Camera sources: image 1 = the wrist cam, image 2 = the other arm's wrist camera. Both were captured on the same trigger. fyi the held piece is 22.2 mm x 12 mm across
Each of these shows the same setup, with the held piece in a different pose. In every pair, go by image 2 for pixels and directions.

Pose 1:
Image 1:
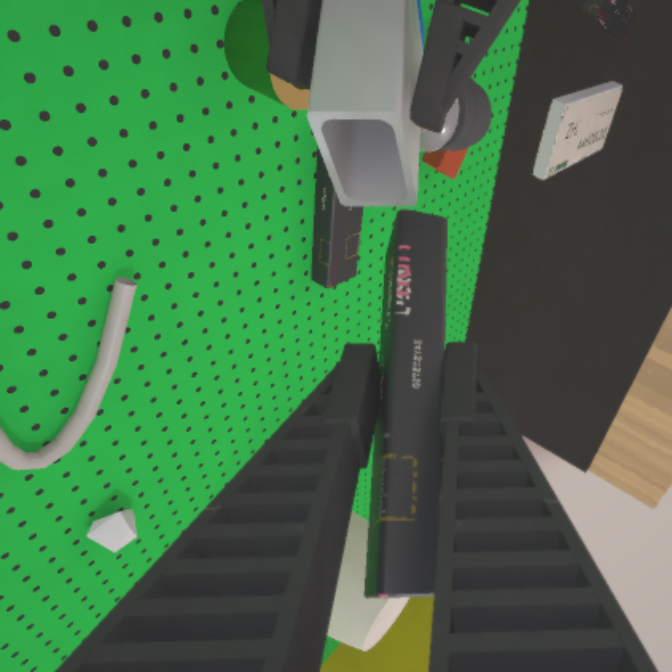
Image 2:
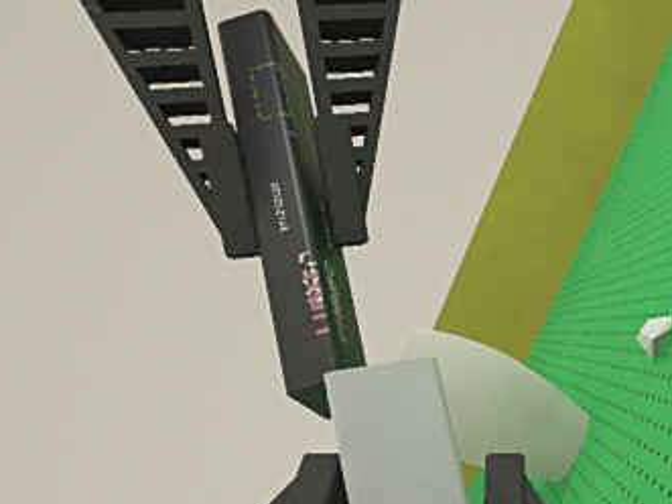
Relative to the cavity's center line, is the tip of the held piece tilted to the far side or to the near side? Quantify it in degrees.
0°
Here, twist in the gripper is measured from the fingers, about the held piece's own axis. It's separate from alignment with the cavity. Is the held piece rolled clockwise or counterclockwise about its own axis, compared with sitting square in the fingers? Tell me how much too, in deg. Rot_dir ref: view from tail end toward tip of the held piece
Clockwise, 18°
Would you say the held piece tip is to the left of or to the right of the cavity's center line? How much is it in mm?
Left, 9 mm
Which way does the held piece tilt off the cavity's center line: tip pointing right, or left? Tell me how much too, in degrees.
0°
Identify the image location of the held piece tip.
(334, 402)
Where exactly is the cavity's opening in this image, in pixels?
(380, 393)

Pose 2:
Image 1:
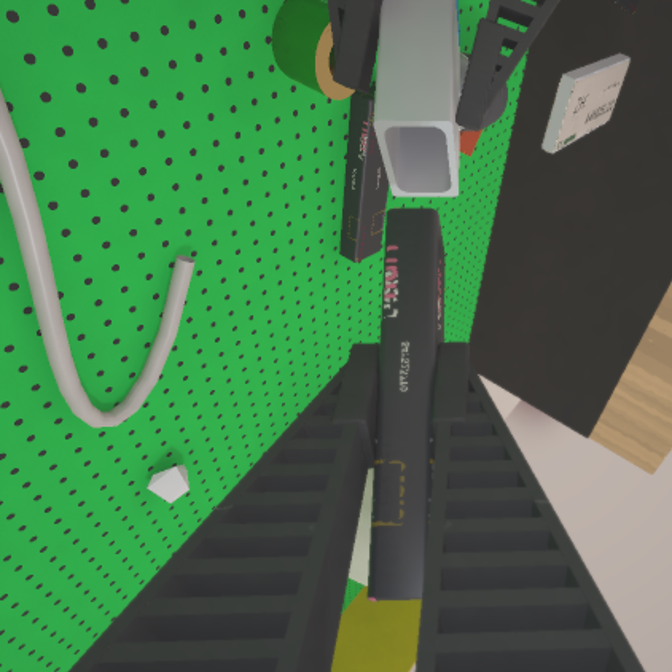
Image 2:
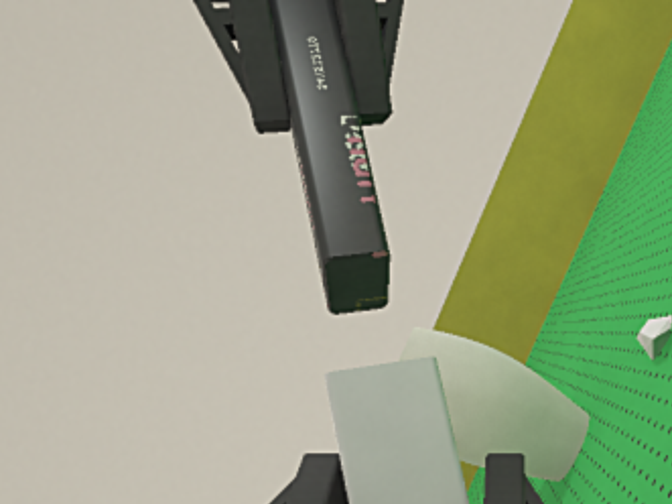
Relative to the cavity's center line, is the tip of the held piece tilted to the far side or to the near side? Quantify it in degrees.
0°
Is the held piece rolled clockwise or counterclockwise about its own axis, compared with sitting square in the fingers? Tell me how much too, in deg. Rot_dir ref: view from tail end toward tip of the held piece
0°
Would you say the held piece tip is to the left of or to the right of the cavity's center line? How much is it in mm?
0 mm
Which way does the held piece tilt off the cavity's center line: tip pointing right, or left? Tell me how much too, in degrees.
0°
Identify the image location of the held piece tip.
(358, 286)
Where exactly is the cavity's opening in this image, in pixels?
(380, 393)

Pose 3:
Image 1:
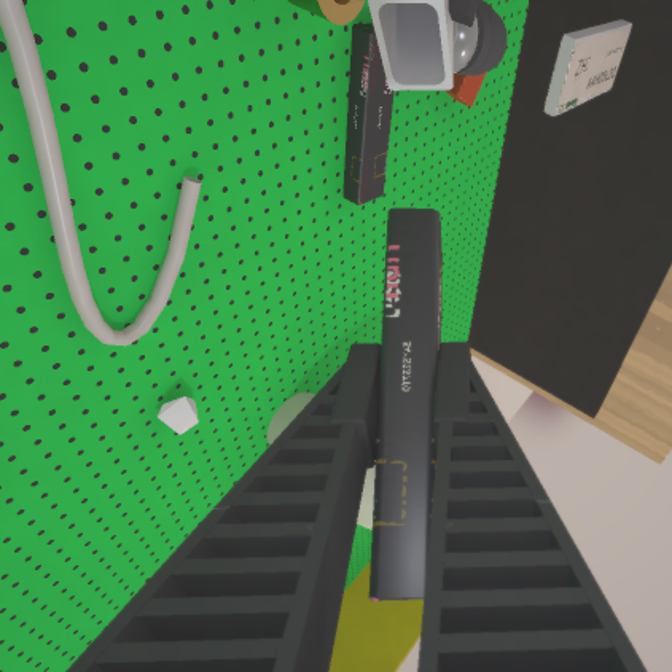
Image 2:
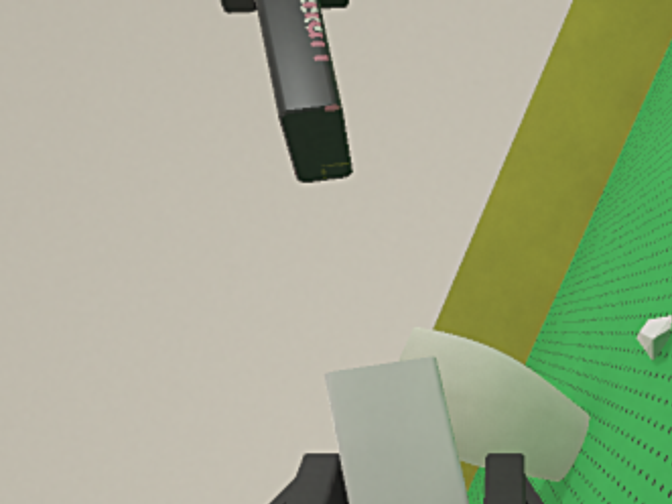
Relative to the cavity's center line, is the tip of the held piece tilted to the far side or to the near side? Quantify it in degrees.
0°
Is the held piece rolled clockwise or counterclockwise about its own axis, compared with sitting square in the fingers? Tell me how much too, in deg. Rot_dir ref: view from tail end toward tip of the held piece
Clockwise, 3°
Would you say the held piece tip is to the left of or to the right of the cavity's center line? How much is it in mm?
Left, 2 mm
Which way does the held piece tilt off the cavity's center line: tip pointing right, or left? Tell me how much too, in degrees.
0°
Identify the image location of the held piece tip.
(318, 148)
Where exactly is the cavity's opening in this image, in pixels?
(380, 393)

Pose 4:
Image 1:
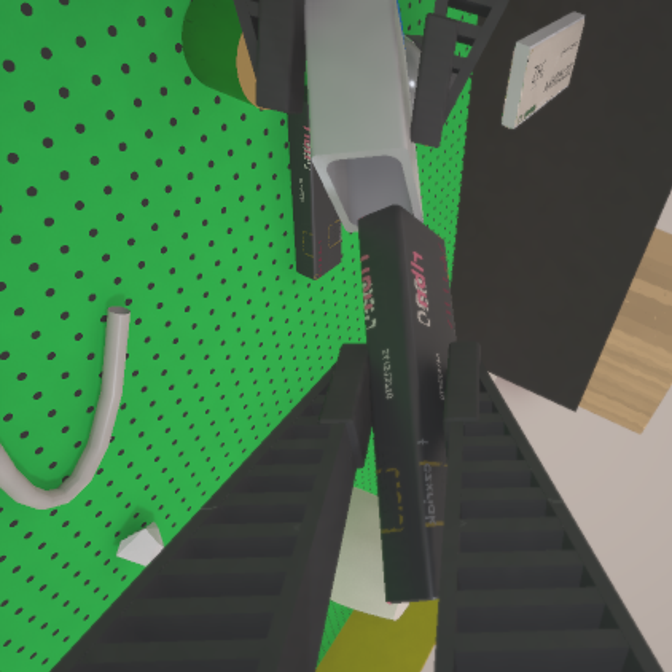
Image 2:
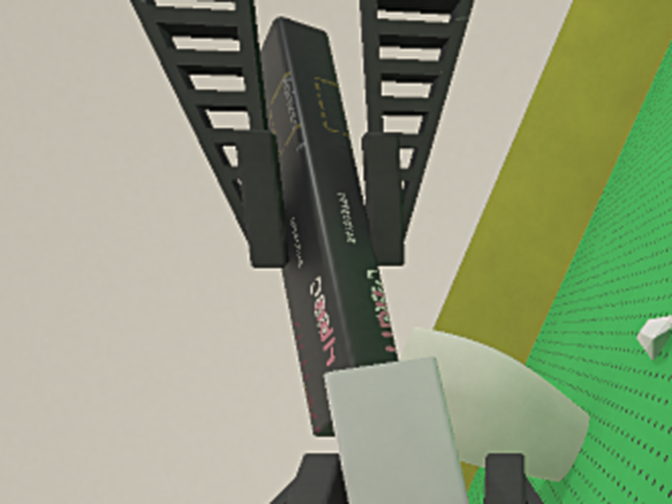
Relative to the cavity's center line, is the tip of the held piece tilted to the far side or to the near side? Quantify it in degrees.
0°
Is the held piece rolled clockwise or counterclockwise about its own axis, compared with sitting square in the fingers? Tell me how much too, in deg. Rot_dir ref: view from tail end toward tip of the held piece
Counterclockwise, 26°
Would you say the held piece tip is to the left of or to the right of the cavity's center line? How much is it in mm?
Left, 5 mm
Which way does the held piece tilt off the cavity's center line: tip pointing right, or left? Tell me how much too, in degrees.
0°
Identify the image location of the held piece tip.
(359, 419)
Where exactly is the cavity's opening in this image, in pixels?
(380, 393)

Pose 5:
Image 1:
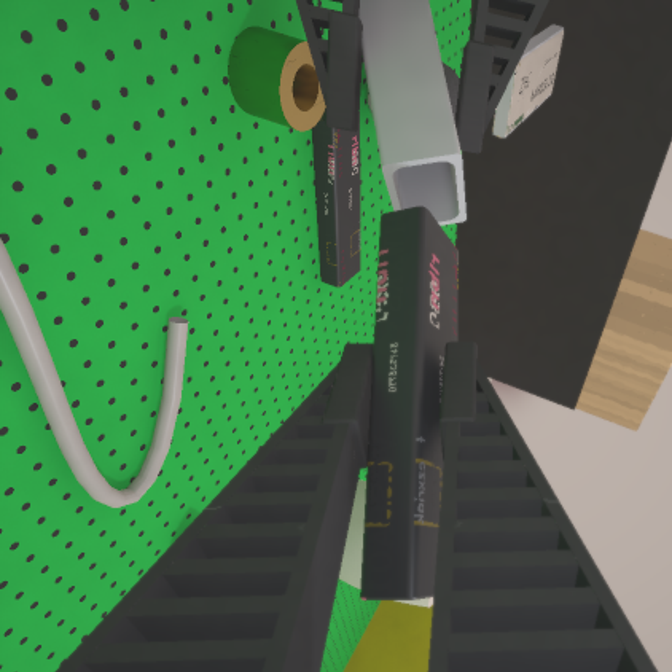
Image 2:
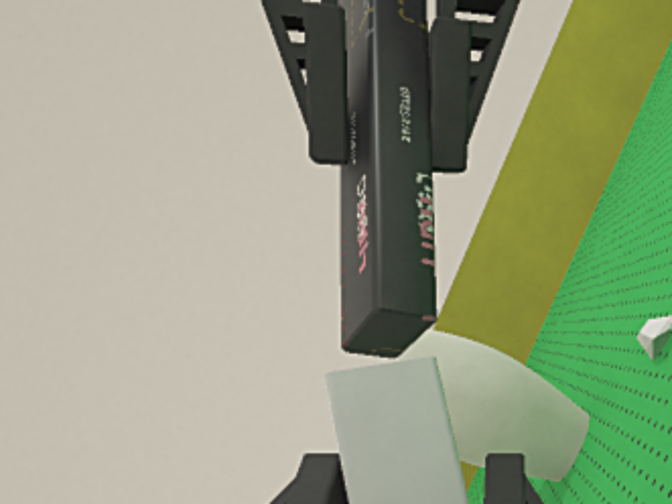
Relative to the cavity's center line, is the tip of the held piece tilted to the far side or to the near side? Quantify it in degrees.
Far side, 1°
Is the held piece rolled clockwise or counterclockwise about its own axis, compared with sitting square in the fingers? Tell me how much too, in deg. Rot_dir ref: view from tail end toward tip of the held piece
Counterclockwise, 18°
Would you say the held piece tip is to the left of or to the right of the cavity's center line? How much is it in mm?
Right, 3 mm
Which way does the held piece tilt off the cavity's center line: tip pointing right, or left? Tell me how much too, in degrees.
Left, 10°
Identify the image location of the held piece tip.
(387, 337)
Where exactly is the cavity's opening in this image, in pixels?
(380, 393)
